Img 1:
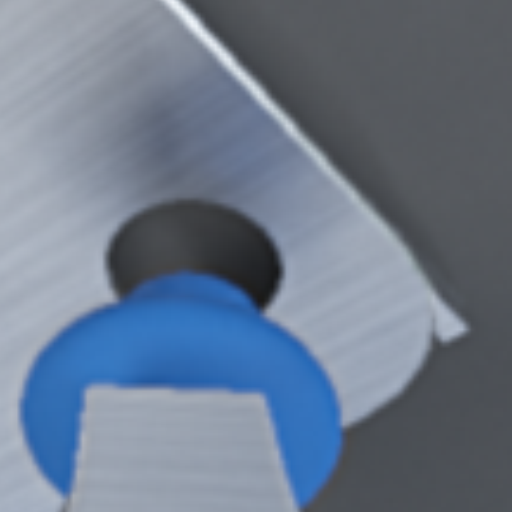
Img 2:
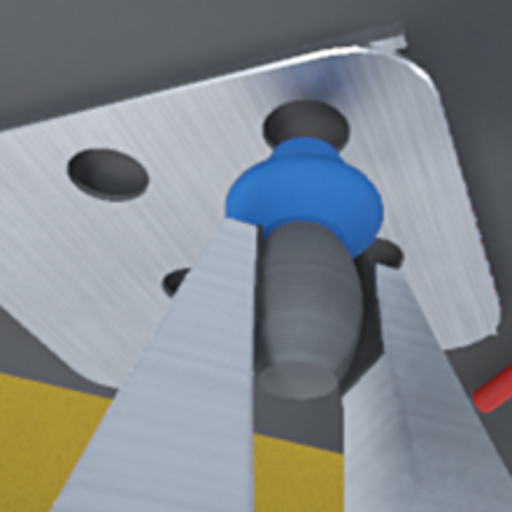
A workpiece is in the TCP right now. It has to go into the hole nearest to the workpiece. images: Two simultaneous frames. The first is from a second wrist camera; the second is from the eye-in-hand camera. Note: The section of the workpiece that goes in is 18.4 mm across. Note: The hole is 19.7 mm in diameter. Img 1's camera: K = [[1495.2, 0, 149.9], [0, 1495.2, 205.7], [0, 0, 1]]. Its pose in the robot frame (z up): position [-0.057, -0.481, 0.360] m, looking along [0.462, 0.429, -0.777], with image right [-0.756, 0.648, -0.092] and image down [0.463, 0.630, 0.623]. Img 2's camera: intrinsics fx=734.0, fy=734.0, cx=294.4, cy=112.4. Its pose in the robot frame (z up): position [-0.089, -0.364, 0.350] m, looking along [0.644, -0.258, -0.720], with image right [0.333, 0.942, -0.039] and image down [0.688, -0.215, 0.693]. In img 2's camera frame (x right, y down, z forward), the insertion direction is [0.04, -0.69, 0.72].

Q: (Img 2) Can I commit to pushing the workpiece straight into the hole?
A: Yes. It's lined up and straight, so guide it straight in.
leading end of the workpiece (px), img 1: (189, 326)
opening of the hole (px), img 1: (193, 270)
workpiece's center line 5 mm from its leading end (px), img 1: (186, 360)
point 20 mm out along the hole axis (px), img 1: (179, 403)
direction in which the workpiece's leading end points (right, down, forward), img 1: [0.09, -0.63, 0.77]
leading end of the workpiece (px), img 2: (305, 161)
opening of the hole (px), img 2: (306, 132)
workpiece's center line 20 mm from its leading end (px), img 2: (302, 239)
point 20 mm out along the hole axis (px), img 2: (303, 203)
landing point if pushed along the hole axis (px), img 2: (306, 131)
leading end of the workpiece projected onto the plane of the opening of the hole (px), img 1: (195, 270)
